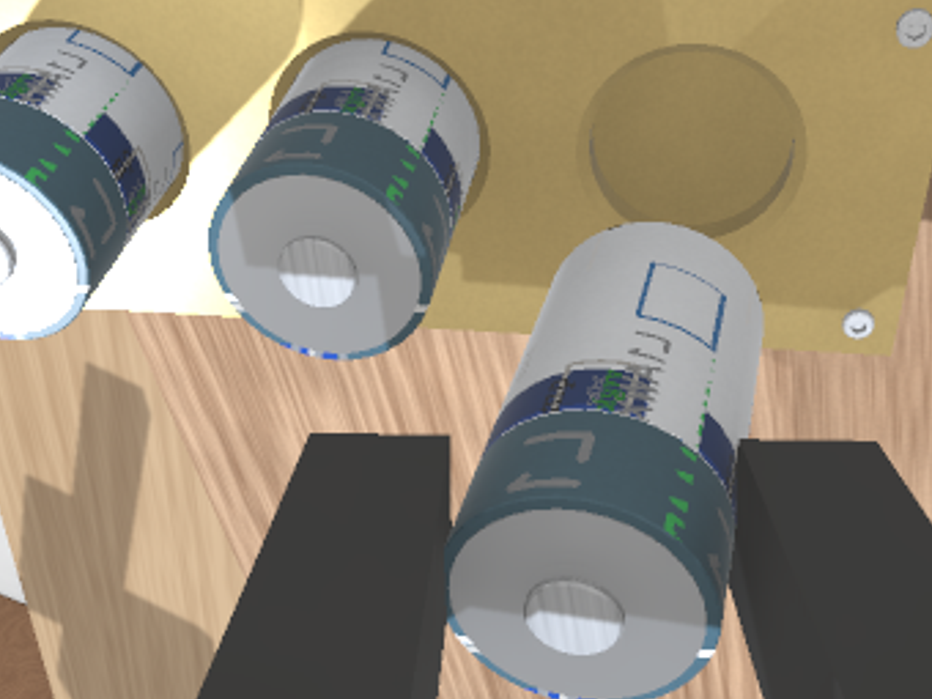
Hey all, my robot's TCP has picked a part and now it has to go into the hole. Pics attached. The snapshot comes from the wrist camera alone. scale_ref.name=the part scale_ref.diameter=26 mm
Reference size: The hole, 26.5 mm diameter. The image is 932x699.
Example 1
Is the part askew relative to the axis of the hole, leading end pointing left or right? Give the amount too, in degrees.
right, 5 degrees

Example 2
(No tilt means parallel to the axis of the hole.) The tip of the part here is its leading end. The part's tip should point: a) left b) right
a

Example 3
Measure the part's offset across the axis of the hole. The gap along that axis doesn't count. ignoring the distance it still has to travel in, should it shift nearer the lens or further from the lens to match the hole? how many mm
nearer the lens, 9 mm

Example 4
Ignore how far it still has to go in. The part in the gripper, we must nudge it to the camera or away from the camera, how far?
To the camera, 9 mm.

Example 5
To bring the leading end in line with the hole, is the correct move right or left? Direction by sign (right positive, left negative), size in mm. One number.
3

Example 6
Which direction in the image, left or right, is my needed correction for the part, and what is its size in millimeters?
Right, 3 mm

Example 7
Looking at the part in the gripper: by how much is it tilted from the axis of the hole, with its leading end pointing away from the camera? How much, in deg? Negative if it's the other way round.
3
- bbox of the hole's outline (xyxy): [589, 57, 794, 246]
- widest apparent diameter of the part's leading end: 216 px
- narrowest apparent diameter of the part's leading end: 185 px
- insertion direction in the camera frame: [0.12, -0.68, 0.73]

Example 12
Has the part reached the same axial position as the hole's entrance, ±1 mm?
no
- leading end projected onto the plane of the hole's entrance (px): (664, 217)
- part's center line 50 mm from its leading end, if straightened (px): (623, 634)
